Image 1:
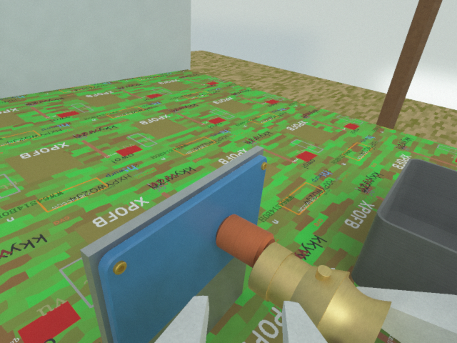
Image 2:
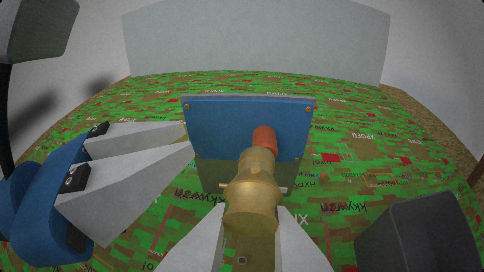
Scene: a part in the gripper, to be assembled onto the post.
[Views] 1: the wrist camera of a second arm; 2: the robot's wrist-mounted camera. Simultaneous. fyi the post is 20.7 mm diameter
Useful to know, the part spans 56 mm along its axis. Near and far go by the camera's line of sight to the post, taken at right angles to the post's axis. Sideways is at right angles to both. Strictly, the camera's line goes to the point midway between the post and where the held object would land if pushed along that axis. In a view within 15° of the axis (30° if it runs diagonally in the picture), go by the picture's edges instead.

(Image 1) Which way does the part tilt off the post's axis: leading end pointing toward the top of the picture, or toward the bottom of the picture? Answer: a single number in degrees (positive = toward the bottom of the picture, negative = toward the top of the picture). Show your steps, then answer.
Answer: Leading end at (263, 265)
50 mm back along its center line: (360, 328)
If it were straight, that would be at (362, 323)
The difference has a component of 5.5 px toward the bottom of the picture
At about 2.4 px/mm, that's 5.5 / 2.4 = 2.3 mm
Its back end leans asin(2.3 / 50) = 3° that way, so its leading end points toward the top of the picture
So: -3

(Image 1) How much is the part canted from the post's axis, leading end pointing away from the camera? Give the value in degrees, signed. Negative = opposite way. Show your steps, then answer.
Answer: If it were straight, the part would be seen about 75° from end-on
It's seen about 73° from end-on
Its back end leans 75 - 73 = 2° nearer to the camera, so its leading end points further from the camera
So: 2
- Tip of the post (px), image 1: (266, 253)
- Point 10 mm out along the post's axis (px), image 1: (283, 262)
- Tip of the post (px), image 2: (264, 154)
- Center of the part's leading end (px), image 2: (257, 159)
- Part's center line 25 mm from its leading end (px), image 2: (254, 184)
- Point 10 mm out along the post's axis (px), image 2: (265, 164)
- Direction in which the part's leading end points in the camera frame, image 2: [0.14, -0.58, 0.80]
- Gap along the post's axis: 1.8 mm
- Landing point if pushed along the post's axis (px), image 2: (257, 157)
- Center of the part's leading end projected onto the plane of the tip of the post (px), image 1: (260, 263)
